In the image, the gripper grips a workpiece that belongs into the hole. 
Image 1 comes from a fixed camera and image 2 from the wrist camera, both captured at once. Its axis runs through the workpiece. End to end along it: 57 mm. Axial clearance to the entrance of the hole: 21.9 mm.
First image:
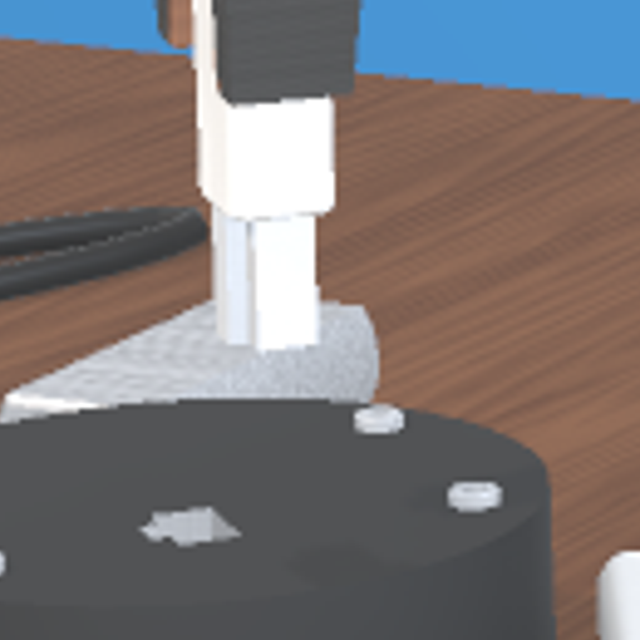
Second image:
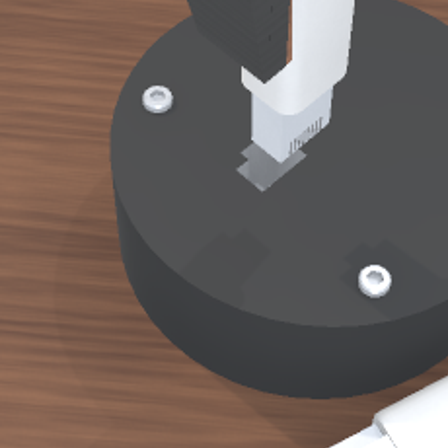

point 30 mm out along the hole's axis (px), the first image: (181, 260)
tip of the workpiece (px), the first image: (272, 335)
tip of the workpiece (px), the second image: (290, 132)
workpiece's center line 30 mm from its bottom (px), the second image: (297, 10)
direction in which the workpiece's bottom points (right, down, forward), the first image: [-0.01, 0.96, 0.28]
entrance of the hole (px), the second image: (271, 162)
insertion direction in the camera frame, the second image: [-0.06, 0.64, 0.77]

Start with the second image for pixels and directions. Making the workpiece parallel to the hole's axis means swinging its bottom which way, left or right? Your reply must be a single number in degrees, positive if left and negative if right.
1

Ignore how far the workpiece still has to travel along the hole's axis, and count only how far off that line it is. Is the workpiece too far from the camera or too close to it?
Too close to the camera, by 9.4 mm.

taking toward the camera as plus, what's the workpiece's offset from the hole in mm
+9.4 mm
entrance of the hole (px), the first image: (195, 526)
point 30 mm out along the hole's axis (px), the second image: (280, 55)
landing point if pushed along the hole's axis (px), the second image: (283, 205)

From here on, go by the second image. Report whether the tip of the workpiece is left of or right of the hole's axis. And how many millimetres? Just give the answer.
right, 2.8 mm

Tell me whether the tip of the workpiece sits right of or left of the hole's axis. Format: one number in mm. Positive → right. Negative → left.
2.8
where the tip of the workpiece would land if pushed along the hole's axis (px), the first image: (282, 528)

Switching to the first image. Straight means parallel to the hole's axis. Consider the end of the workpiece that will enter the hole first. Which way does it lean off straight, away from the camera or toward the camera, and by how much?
Away from the camera, 2°

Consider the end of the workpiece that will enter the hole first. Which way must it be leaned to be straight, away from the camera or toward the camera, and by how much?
Toward the camera, 2°

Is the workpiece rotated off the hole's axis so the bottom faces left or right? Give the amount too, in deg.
left, 1°
